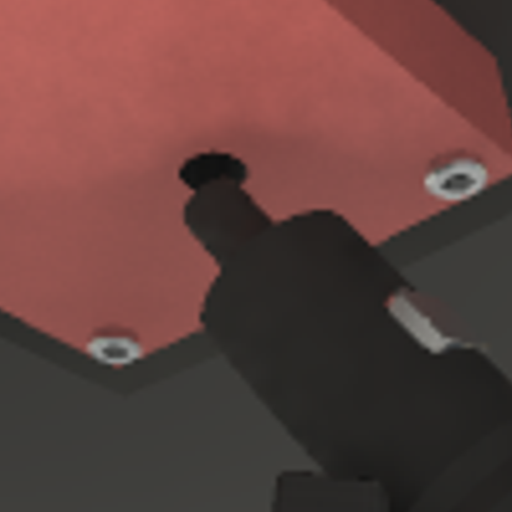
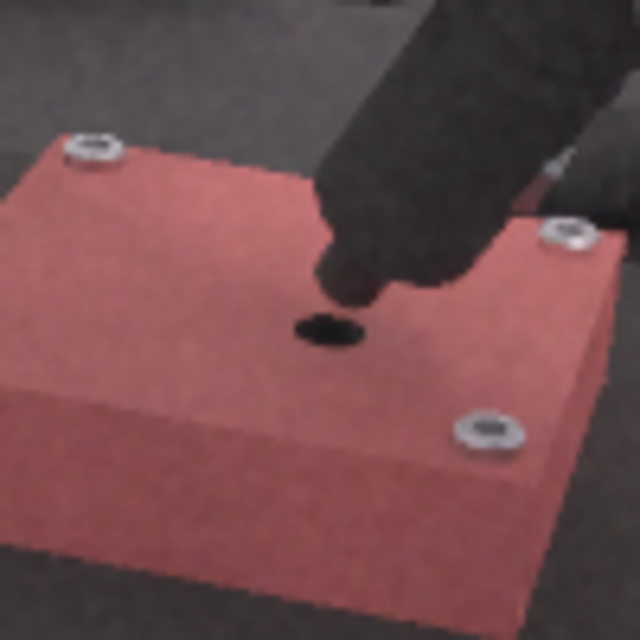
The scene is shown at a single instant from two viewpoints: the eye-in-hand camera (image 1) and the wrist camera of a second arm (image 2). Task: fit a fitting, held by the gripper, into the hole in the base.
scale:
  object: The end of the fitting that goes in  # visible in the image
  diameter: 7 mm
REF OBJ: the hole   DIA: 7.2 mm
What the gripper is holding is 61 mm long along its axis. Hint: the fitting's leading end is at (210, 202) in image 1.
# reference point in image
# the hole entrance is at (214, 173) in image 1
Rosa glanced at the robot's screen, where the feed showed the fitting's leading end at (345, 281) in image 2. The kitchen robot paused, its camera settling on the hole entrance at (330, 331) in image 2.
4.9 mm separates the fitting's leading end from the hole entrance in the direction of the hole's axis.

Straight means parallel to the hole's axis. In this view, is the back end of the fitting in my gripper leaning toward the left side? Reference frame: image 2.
No
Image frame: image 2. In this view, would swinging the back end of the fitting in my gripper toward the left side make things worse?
No
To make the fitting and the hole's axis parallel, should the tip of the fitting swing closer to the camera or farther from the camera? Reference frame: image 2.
closer
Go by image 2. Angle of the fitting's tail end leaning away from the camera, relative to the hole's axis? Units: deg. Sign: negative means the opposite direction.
-23
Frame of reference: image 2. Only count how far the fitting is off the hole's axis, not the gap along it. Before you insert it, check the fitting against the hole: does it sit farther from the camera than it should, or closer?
Farther
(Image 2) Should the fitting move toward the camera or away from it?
toward
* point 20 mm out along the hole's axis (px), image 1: (224, 340)
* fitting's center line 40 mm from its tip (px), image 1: (481, 491)
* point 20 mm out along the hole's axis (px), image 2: (350, 143)
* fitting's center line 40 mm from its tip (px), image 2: (541, 24)
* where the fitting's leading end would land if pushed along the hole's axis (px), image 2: (340, 326)
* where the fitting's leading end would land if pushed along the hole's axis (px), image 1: (208, 164)
